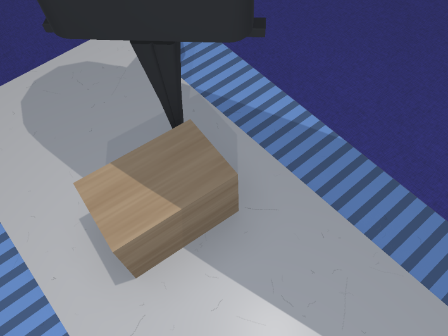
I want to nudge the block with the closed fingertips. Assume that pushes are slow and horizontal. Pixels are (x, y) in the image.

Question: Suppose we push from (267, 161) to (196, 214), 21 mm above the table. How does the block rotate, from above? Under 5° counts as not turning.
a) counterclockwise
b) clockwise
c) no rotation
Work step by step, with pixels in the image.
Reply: In the image, it goes mostly left.
The center of mass is at (163, 198).
The push's line passes below the center of mass.
Pushing left, below the center of mass, turns it clockwise.
Answer: b
